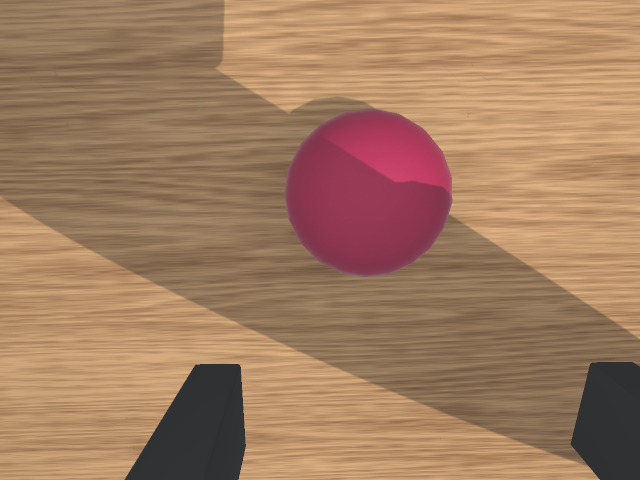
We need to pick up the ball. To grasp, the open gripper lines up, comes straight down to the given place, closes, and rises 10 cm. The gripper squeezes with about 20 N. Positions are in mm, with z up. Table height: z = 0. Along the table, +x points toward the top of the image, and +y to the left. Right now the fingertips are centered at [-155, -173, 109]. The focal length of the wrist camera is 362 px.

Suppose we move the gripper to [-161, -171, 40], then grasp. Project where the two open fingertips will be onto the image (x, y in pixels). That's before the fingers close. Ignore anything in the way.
[272, 298] and [454, 297]

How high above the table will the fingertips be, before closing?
40 mm

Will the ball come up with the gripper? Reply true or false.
false
